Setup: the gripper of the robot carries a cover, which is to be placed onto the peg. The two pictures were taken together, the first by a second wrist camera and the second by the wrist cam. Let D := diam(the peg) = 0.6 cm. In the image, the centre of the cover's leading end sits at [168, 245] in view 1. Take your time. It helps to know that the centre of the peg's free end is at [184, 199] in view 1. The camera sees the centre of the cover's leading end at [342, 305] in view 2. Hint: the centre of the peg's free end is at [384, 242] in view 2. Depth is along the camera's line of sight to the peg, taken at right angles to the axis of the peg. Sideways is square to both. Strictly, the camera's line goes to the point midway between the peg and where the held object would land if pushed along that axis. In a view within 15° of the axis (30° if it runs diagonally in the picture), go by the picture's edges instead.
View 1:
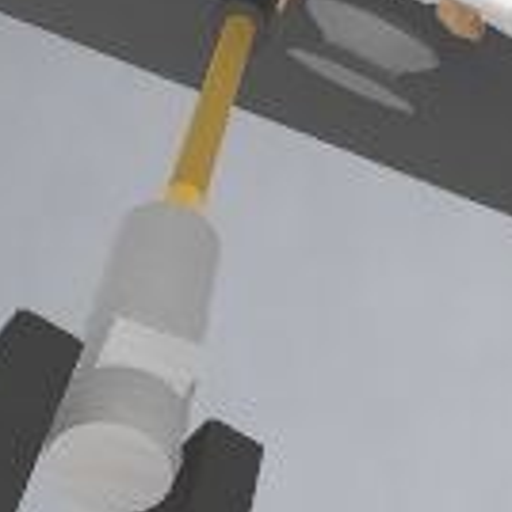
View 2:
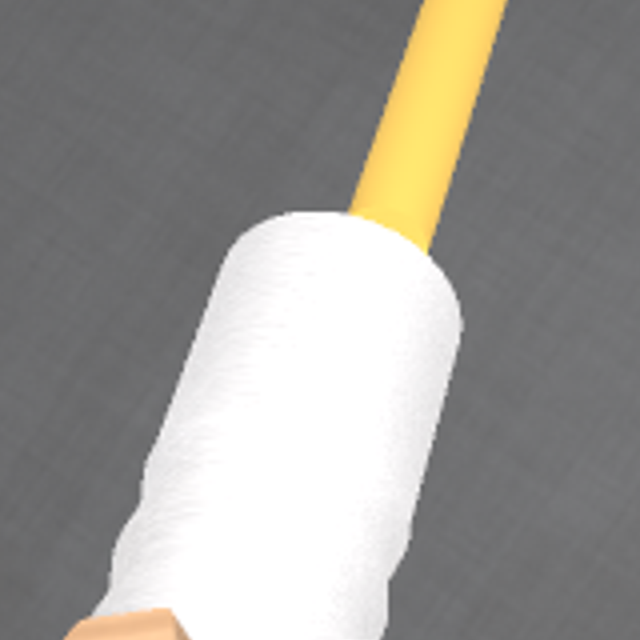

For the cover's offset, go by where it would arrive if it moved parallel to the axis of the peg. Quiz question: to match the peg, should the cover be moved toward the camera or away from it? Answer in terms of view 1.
Toward it

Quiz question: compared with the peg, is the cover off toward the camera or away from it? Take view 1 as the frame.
Away from it

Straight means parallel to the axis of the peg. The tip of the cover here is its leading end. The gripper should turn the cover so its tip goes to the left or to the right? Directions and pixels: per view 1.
So the tip goes to the right.

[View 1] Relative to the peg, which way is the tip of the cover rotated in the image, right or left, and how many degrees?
Left, 2 degrees

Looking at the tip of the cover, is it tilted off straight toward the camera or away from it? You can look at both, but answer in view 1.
Away

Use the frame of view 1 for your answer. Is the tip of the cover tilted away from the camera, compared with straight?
Yes

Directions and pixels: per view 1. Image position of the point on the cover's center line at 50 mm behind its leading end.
[113, 454]

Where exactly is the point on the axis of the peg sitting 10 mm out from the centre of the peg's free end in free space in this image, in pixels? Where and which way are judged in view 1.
[173, 233]

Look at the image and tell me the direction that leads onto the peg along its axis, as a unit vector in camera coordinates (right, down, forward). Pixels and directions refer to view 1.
[-0.03, -0.65, 0.76]

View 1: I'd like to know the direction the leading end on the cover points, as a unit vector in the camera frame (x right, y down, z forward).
[-0.08, -0.62, 0.78]

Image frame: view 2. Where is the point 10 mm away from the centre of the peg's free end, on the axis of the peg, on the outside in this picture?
[356, 326]

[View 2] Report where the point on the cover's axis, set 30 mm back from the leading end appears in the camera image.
[240, 623]

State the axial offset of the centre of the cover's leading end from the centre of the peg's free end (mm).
10.5 mm

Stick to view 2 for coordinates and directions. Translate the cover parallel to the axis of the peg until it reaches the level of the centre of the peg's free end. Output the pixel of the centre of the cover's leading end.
[372, 217]

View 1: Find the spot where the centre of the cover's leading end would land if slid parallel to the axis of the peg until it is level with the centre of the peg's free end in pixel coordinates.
[179, 209]
